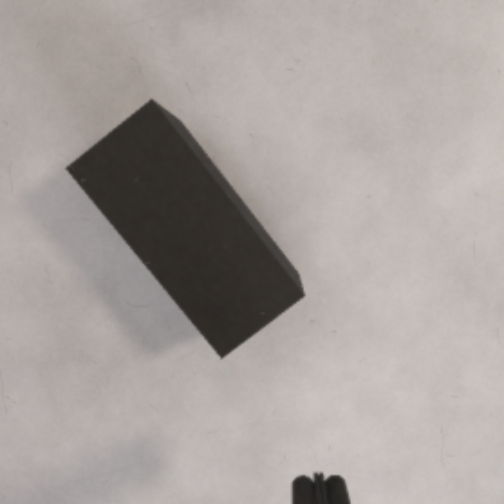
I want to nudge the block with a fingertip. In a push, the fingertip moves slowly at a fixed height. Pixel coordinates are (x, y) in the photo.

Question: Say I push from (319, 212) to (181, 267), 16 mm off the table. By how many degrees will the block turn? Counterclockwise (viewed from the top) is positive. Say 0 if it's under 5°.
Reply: -54
